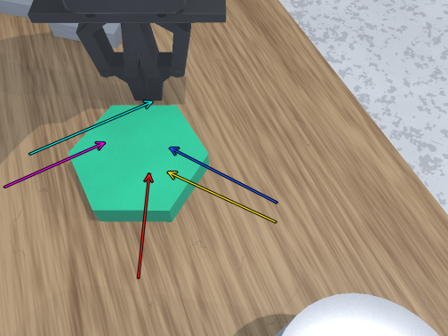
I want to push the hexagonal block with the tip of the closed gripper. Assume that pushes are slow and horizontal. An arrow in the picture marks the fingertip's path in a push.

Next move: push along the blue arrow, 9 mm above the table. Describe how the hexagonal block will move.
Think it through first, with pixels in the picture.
The push goes from (276, 202) to (170, 148).
In the picture, it goes mostly left.
The center of mass is at (140, 160).
The push's line passes above the center of mass.
Pushing left, above the center of mass, turns it counterclockwise.
Answer: It slides, and turns counterclockwise by about 25° (seen from above).
